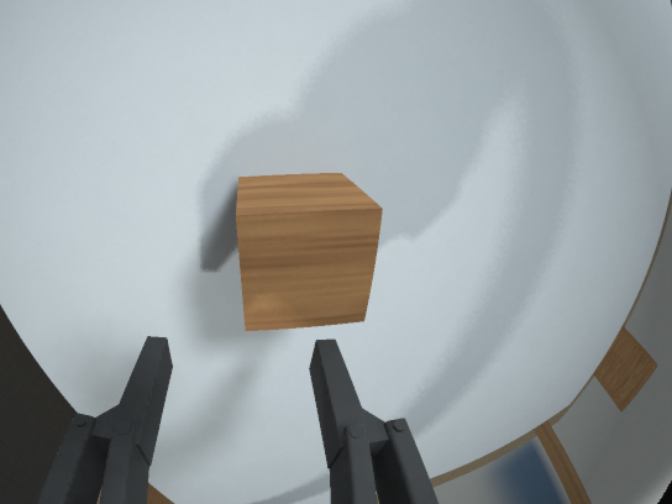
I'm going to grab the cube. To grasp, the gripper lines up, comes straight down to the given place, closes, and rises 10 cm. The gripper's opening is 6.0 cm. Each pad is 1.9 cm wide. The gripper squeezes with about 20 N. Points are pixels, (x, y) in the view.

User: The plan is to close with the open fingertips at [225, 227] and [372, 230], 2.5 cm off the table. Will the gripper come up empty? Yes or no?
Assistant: No
